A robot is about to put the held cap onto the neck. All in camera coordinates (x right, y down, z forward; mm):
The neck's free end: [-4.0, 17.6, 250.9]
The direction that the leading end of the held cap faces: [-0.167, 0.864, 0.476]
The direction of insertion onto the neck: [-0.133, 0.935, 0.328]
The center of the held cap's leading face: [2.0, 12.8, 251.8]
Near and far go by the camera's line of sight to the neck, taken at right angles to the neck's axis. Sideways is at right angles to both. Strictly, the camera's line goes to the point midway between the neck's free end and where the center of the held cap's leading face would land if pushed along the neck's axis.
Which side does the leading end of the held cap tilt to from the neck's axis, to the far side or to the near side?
Far side

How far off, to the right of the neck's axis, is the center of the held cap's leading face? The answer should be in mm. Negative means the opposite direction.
5.2

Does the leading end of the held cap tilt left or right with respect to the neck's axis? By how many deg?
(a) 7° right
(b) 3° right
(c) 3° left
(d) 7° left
c

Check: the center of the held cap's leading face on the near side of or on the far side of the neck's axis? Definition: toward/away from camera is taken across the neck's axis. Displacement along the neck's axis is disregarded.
Far side
